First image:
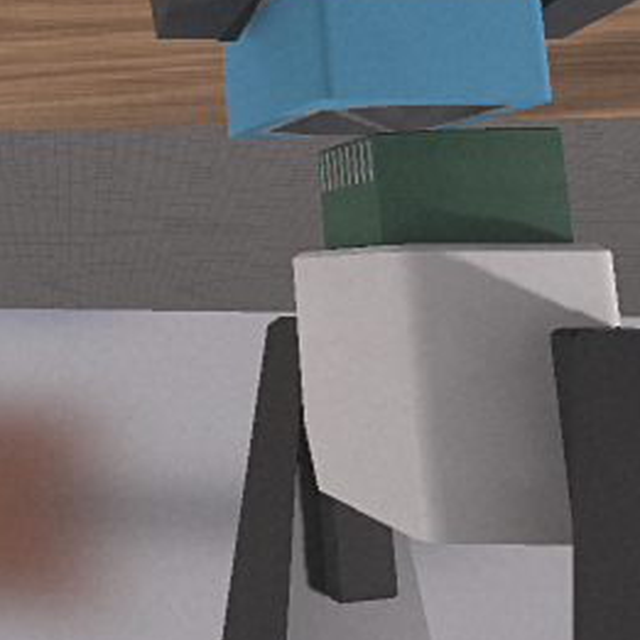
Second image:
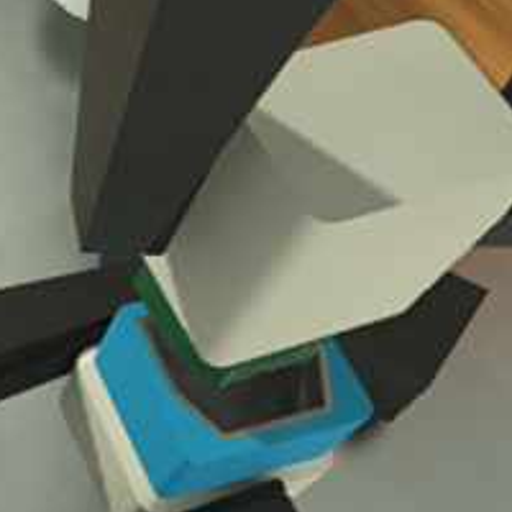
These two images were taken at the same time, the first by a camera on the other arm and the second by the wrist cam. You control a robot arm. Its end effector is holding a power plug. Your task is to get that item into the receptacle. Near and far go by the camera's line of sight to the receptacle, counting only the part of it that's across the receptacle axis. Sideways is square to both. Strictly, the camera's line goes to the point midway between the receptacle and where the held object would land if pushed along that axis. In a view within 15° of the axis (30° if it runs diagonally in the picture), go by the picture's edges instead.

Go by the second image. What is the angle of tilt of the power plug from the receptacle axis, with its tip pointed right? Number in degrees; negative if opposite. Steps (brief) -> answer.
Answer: Tip at (229, 318)
30 mm back along its center line: (366, 133)
If it were straight, that would be at (366, 133)
The difference has a component of 0.0 px left
At about 13.03 px/mm, that's 0.0 / 13.03 = 0.0 mm
Its rear end leans asin(0.0 / 30) = 0° that way
So: 0
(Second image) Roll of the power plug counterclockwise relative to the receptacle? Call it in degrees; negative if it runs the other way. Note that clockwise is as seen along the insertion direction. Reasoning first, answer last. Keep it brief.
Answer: Across its tip, its midline runs from (198, 265) to (262, 373)
Matched to the receptacle, that would run from (200, 264) to (260, 374)
So it's rolled about 2° counterclockwise
So: 2
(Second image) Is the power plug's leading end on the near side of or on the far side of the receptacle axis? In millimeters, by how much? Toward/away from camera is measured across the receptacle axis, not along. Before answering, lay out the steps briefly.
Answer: The second image: tip at (229, 318), receptacle at (242, 360)
The first image: tip at (422, 142), receptacle at (372, 121)
Let g be the gap along the axis, d the offset away from the second image's camera, and s the offset to the right in the second image
s ≈ -3.7 mm
In the second image it looks 2.8 mm out along the axis: 0.58 g + 0.82 d + 0.02 s = 2.8
In the first image it looks 2.2 mm out along the axis: 0.99 g + 0.15 d + 0.01 s = 2.2
Solving: g = 1.9 mm, d = 2.1 mm
So: far side, 2.1 mm
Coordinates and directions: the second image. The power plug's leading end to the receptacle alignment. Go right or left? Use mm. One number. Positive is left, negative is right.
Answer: -3.7
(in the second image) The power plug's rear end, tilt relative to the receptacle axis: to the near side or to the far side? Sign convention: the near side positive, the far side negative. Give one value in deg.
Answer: 0
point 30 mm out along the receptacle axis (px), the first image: (401, 462)
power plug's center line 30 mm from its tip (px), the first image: (454, 486)
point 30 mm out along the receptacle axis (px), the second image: (384, 189)
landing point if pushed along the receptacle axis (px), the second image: (222, 327)
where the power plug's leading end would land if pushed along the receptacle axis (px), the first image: (420, 120)
